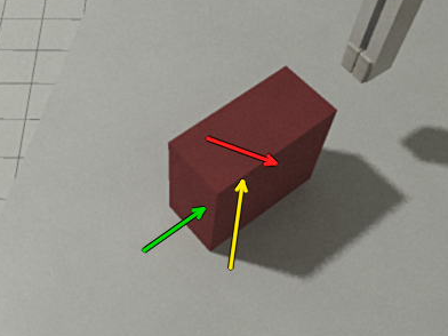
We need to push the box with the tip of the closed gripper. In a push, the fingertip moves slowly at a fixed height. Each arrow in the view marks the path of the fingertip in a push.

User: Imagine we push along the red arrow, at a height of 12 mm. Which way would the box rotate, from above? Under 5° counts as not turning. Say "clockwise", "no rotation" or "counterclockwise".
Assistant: clockwise

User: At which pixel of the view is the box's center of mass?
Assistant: (246, 162)

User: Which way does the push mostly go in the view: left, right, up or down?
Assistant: right
